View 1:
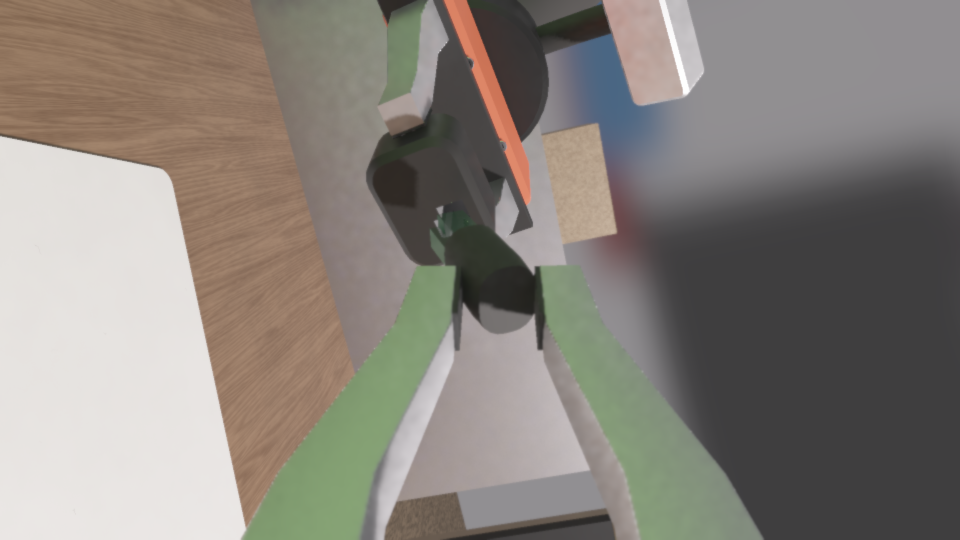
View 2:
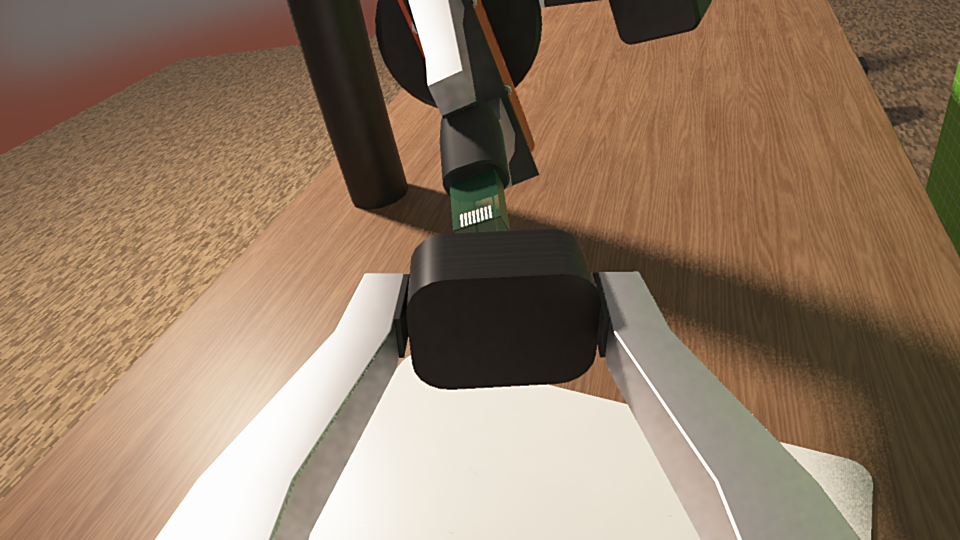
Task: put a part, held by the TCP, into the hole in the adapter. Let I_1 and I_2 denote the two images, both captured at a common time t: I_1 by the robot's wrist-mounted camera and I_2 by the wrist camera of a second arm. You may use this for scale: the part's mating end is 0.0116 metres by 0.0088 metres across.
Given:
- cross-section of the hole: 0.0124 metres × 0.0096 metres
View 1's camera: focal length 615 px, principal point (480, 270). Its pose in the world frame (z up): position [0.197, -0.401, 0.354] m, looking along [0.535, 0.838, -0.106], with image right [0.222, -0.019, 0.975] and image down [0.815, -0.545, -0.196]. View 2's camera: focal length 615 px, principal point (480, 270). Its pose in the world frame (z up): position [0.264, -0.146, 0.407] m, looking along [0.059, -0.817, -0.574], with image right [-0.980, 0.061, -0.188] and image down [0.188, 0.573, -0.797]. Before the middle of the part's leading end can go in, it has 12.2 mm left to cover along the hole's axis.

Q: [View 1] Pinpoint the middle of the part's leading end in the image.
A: (451, 233)
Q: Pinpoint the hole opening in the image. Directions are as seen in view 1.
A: (458, 222)
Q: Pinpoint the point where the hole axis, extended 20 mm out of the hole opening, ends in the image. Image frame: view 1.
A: (454, 263)
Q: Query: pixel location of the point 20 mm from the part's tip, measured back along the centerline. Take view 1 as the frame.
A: (478, 266)
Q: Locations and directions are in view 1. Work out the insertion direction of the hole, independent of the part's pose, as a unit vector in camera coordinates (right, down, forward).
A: [0.02, -0.55, 0.83]
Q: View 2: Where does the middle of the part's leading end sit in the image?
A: (481, 232)
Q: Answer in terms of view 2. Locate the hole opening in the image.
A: (467, 262)
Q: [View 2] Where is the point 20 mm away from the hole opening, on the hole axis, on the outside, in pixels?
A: (464, 218)
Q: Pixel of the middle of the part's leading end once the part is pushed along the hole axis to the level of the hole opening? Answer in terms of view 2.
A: (485, 259)
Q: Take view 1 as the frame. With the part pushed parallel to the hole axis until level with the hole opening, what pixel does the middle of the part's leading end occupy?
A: (454, 210)
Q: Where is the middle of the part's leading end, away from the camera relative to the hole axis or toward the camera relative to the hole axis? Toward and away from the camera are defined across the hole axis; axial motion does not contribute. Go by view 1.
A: Toward
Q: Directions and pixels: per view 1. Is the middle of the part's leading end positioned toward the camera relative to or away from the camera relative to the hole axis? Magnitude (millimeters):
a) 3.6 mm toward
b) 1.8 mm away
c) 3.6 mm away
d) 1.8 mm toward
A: a
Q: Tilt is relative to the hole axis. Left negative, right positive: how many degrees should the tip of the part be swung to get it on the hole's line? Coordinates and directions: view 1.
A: 20°
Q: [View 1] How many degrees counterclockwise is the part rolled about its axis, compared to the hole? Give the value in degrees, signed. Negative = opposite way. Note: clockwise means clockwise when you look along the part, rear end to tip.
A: -21
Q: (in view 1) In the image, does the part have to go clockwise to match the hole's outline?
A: No.
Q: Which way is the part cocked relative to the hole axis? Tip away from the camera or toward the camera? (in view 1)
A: Away
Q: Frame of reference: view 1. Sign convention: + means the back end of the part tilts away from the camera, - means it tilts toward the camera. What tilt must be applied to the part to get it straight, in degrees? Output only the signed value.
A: +10
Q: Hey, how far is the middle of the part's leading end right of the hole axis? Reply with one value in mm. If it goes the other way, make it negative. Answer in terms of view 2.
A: 3.9
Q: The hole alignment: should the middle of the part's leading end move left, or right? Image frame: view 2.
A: Left
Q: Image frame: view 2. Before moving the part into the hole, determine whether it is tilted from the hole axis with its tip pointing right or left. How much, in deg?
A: 0°
